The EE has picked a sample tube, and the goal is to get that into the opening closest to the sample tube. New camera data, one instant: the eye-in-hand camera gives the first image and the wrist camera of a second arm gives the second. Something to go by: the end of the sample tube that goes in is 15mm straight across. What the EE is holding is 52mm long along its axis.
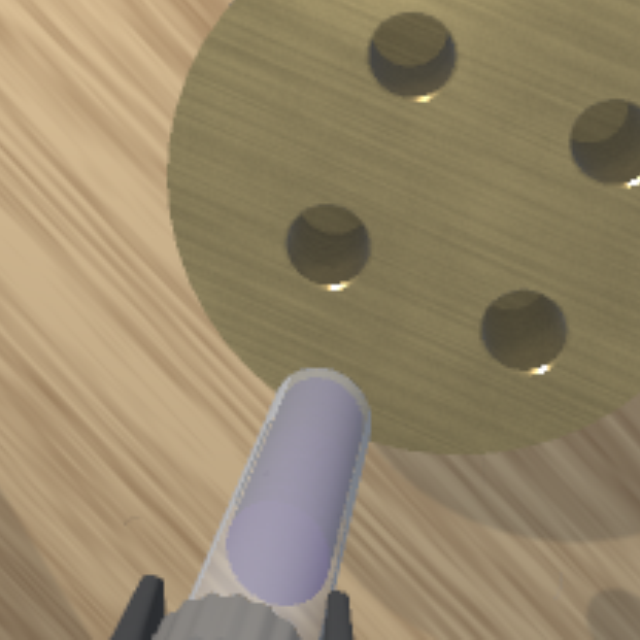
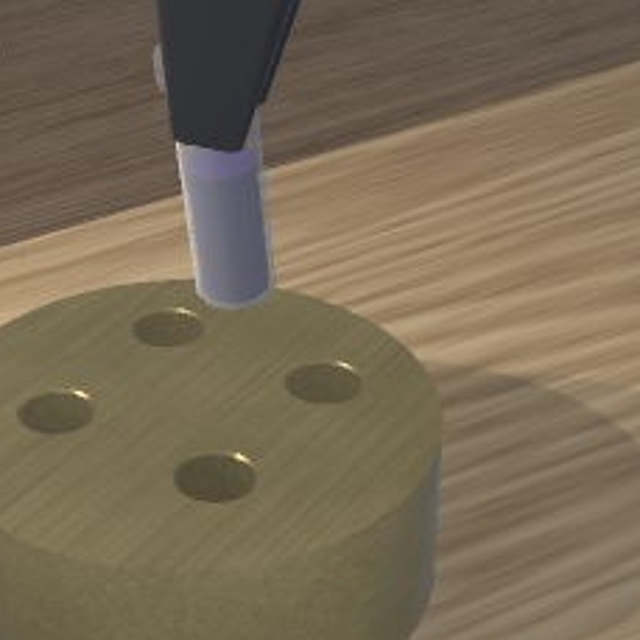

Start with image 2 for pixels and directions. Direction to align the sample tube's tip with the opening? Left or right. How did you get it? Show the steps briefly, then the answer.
Tip at (236, 288), opening at (215, 475)
Gap along the axis ≈ 43.5 mm
Pushed straight in, it lands at (239, 472)
Its miss has a component of 24.2 px right
Scale that way ≈ 4.96 px/mm
Offset = 24.2 / 4.96 = 4.9 mm
Answer: Left
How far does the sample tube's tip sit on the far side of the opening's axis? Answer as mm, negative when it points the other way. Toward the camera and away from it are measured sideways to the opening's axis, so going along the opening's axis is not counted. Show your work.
Image 2: tip at (236, 288), opening at (215, 475)
Image 1: tip at (323, 412), opening at (327, 247)
Let g be the gap along the axis, d the offset away from image 2's camera, and s the offset to the right in image 2
s ≈ 4.9 mm
In image 2 it looks 35.5 mm out along the axis: 0.8 g + 0.6 d - 0.01 s = 35.5
In image 1 it looks 2.6 mm across the axis (right is positive): 0.94 d + 0.33 s = 2.6
Solving: g = 43.7 mm, d = 1.0 mm
Answer: 1.0
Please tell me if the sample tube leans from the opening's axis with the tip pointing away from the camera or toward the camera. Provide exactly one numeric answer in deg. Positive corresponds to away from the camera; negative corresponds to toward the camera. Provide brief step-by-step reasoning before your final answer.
Tip at (236, 288)
30 mm back along its center line: (220, 156)
If it were straight, that would be at (234, 146)
The difference has a component of 7.5 px toward the camera
At about 2.37 px/mm, that's 7.5 / 2.37 = 3.2 mm
Its rear end leans asin(3.2 / 30) = 6° that way, so its tip points away from the camera
Answer: 6
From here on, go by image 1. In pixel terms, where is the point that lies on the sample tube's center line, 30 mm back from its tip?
(275, 560)
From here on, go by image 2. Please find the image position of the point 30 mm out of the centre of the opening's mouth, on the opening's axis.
(212, 351)
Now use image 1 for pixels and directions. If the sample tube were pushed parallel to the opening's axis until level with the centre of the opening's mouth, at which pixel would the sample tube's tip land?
(338, 269)
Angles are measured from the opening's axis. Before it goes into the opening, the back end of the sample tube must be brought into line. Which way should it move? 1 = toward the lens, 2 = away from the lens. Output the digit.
2
